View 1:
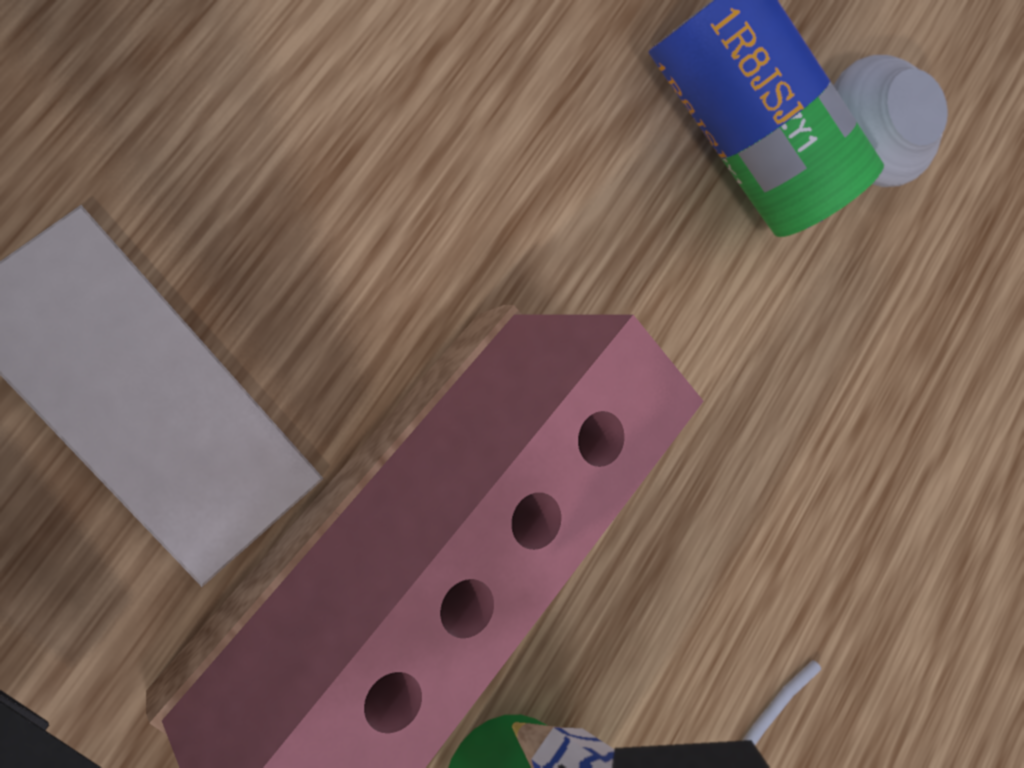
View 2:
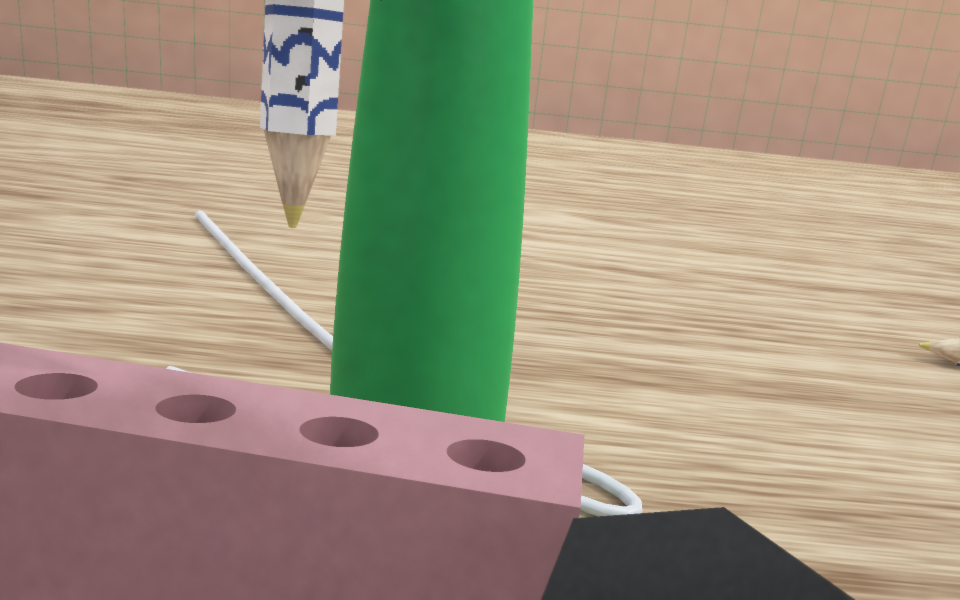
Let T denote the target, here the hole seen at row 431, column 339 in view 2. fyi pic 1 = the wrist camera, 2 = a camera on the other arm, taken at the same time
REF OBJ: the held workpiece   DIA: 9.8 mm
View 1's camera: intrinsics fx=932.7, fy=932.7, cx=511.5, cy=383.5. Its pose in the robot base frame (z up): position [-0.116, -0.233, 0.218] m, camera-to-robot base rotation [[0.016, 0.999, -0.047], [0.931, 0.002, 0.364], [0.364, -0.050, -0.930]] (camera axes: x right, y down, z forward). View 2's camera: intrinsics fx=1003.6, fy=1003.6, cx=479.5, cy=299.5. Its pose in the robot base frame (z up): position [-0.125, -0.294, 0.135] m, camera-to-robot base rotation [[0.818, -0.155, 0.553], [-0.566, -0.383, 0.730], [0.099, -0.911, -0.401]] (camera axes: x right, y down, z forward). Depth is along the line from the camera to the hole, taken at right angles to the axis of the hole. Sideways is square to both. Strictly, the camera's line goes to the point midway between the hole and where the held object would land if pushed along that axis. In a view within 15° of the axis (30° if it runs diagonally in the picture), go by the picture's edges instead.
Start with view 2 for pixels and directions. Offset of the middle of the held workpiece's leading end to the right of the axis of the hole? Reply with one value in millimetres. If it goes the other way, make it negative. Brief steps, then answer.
Leading end at [292, 227], hole at [339, 431]
Gap along the axis ≈ 25.0 mm
Pushed straight in, it lands at [278, 410]
Its miss has a component of 62.5 px left
Scale that way ≈ 7.71 px/mm
Offset = 62.5 / 7.71 = 8.1 mm
Answer: -8.1

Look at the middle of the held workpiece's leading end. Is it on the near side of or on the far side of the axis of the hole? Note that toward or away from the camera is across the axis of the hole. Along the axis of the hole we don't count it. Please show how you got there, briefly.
View 2: leading end at [292, 227], hole at [339, 431]
View 1: leading end at [515, 725], hole at [393, 702]
Let g be the gap along the axis, d the offset away from view 2's camera, and s the offset to the right in view 2
s ≈ -8.1 mm
In view 2 it looks 25.3 mm out along the axis: 0.93 g + 0.38 d + 0.01 s = 25.3
In view 1 it looks 15.2 mm out along the axis: 0.51 g + 0.81 d + 0.29 s = 15.2
Solving: g = 24.8 mm, d = 6.0 mm
Answer: far side

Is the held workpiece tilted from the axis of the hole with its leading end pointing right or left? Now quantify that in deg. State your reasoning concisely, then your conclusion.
Leading end at [292, 227]
20 mm back along its center line: [301, 67]
If it were straight, that would be at [304, 67]
The difference has a component of 3.9 px left
At about 8.28 px/mm, that's 3.9 / 8.28 = 0.5 mm
Its tail end leans asin(0.5 / 20) = 1° that way, so its leading end points right
Answer: 1 deg right

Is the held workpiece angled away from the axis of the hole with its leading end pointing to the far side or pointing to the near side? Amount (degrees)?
2 deg to the near side

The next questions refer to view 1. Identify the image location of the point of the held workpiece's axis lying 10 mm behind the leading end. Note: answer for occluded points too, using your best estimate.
[552, 753]

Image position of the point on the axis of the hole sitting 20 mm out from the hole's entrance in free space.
[443, 752]

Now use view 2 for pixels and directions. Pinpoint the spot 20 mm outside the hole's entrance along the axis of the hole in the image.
[353, 281]

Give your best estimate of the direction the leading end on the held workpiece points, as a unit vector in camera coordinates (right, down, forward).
[-0.09, 0.97, 0.22]

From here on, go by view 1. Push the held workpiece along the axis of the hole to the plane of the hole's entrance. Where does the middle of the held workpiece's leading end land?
[444, 668]
